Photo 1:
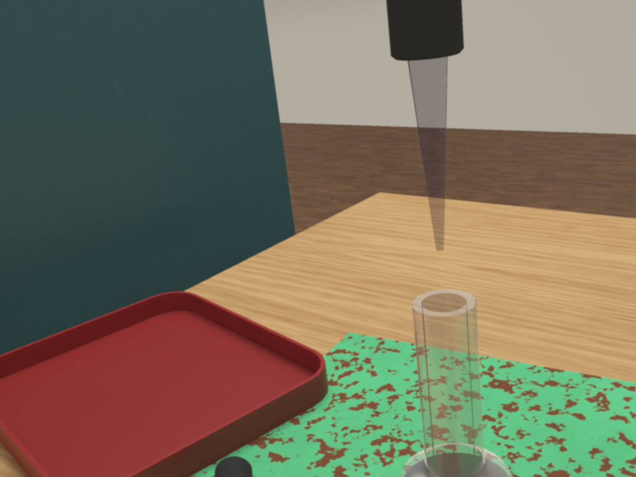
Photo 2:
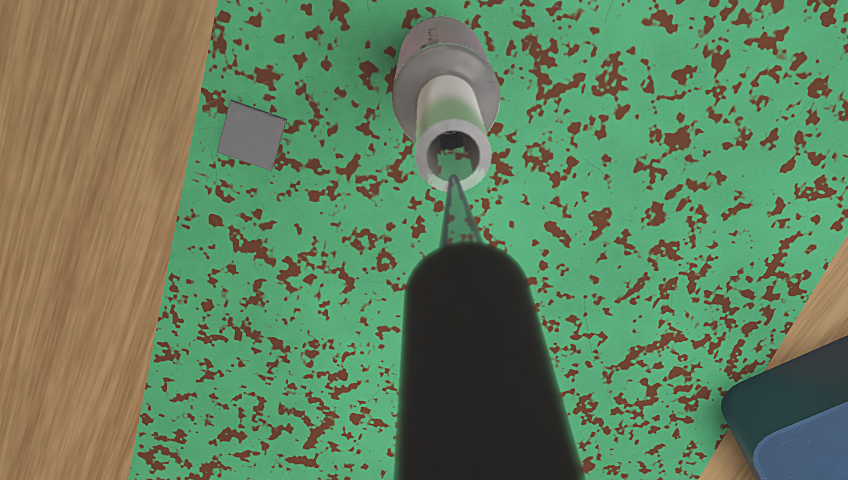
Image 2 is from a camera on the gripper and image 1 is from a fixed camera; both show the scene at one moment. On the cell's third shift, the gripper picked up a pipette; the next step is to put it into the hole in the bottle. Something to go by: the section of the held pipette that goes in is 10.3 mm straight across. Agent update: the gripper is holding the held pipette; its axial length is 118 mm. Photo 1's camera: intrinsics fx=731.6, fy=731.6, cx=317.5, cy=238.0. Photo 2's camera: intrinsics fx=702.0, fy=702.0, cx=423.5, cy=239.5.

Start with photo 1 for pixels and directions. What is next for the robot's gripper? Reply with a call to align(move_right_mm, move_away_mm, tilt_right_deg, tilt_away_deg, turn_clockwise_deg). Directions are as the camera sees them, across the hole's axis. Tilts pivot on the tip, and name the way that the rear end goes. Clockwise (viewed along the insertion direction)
align(0.1, 0.5, 0, 0, 0)
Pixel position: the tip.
(439, 249)
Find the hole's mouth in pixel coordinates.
(443, 302)
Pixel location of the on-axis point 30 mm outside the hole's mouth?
(437, 203)
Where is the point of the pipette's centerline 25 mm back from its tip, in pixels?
(434, 162)
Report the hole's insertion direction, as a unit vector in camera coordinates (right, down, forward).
[0.12, 0.94, 0.33]
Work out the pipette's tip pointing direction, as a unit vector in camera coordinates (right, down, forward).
[0.12, 0.94, 0.33]
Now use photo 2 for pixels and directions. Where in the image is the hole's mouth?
(453, 156)
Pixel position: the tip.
(453, 178)
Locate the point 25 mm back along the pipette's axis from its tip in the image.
(458, 222)
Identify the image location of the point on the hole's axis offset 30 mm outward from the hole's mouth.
(458, 200)
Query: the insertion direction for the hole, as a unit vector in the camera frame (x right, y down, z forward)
[0.00, -0.40, 0.91]
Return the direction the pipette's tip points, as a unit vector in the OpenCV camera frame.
[0.00, -0.41, 0.91]
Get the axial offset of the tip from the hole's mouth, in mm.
16.5
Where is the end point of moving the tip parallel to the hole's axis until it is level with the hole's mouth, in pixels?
(451, 156)
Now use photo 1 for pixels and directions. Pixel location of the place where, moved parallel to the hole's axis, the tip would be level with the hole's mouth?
(443, 303)
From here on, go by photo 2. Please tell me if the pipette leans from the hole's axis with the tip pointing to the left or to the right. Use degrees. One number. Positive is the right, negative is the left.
0
